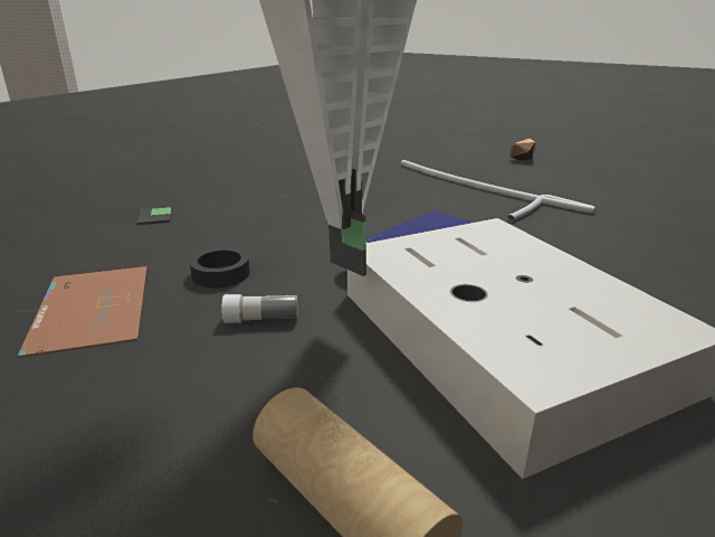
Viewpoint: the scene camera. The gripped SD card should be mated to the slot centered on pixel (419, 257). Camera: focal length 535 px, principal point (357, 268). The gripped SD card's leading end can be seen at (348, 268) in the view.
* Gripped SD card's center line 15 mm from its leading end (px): (347, 241)
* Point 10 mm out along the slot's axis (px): (420, 240)
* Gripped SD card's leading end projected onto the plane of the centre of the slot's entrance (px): (348, 271)
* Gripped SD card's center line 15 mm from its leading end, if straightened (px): (347, 241)
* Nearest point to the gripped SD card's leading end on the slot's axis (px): (419, 254)
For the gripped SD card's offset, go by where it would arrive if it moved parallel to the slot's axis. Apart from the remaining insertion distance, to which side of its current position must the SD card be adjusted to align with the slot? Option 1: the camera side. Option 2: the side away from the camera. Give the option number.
2
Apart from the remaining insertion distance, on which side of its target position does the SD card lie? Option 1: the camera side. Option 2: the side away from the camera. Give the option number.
1
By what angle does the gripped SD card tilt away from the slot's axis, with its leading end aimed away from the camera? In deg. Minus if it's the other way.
1
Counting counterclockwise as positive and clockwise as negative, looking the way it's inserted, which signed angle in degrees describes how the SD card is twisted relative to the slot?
20°
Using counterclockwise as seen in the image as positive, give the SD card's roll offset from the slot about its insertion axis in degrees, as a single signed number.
20
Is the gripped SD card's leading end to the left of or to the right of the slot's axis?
Left
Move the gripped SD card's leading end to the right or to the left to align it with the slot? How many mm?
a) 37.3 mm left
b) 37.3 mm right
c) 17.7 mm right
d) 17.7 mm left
b
